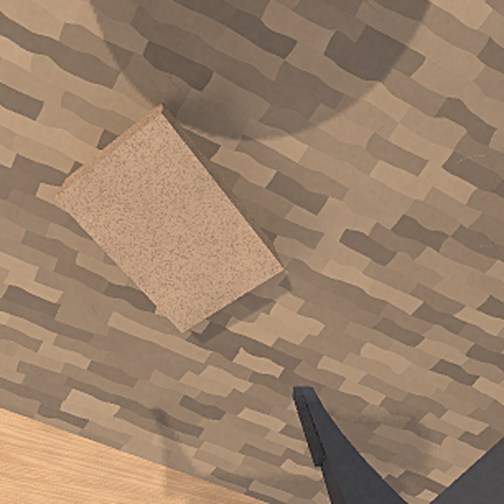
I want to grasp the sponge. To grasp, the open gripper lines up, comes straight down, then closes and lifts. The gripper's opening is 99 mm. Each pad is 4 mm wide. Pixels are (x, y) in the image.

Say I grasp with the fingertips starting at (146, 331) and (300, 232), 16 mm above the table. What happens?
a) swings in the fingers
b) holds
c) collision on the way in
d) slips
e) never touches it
b
